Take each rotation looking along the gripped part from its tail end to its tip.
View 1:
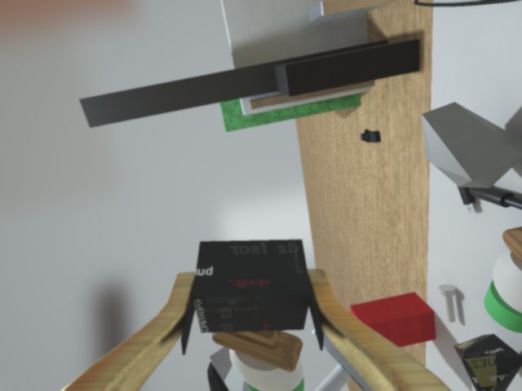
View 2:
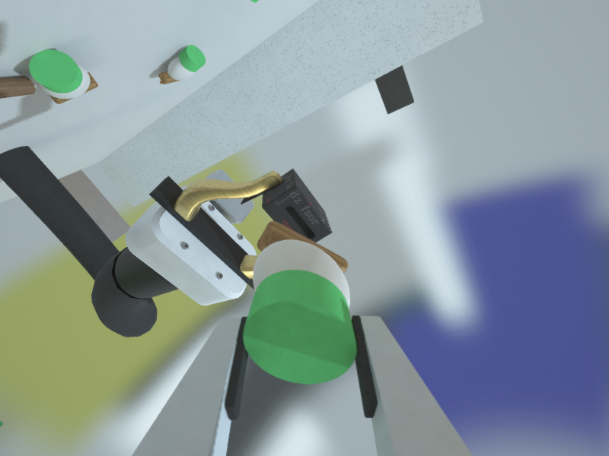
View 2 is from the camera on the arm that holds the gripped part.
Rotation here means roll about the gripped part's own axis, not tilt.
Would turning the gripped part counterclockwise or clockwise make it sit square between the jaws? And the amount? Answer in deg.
Counterclockwise, 30 deg
